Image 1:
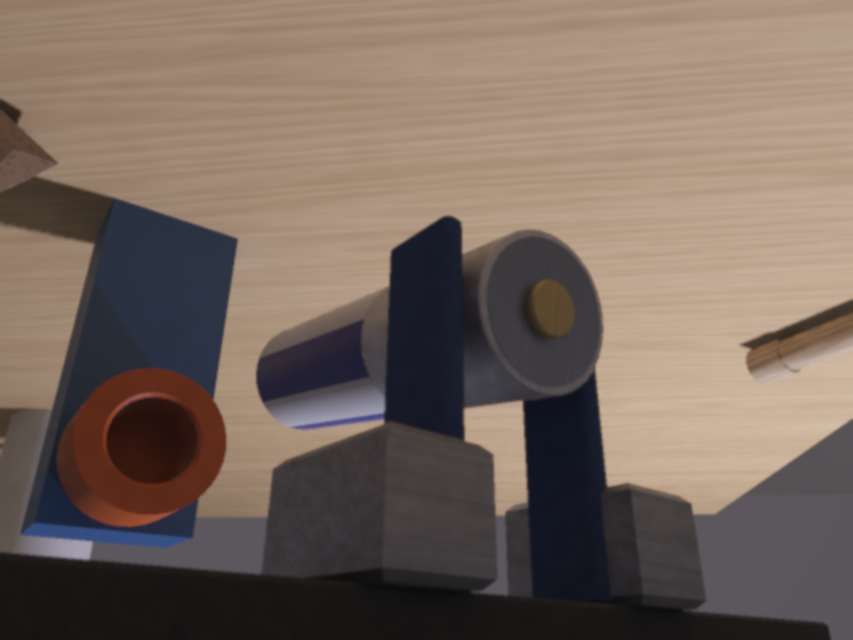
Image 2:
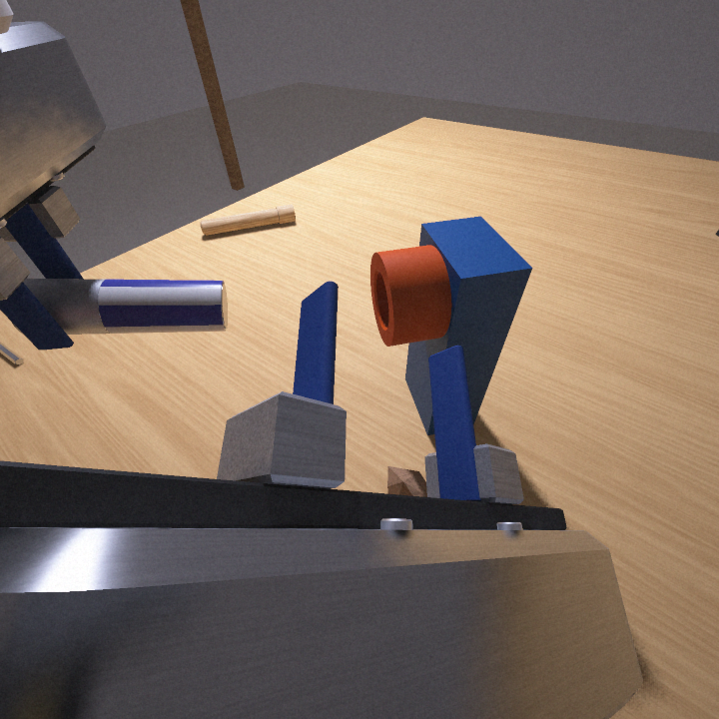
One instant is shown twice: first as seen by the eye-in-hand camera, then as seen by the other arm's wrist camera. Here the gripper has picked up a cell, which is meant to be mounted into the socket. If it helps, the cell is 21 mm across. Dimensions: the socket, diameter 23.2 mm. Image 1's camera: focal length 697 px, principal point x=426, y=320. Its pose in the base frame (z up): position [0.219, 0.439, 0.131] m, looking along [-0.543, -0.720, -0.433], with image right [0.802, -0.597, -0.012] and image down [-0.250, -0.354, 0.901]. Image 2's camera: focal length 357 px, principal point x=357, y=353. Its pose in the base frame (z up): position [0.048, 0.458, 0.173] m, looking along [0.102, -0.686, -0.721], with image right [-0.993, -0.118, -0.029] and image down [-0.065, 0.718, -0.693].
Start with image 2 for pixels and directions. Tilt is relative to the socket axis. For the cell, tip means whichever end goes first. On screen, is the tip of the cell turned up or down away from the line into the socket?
down
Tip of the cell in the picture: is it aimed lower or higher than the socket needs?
lower
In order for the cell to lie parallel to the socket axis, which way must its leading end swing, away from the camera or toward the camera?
toward
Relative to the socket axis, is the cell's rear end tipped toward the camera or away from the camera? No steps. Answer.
toward
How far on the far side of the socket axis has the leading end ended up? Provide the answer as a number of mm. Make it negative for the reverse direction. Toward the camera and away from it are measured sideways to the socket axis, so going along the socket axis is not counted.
9.9
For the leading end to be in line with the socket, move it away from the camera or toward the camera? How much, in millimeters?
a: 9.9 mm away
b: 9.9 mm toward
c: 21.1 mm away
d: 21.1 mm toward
b
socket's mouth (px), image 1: x=154, y=438
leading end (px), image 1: x=304, y=377
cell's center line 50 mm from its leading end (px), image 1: x=450, y=337
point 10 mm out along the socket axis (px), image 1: x=165, y=430
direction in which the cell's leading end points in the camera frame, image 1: [-0.57, 0.18, 0.80]
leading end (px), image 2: x=225, y=306
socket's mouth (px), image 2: x=380, y=300
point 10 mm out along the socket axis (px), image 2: x=357, y=304
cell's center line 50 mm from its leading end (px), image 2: x=87, y=306
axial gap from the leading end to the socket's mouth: 63.9 mm
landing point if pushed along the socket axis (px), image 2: x=373, y=284
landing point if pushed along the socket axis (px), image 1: x=200, y=445
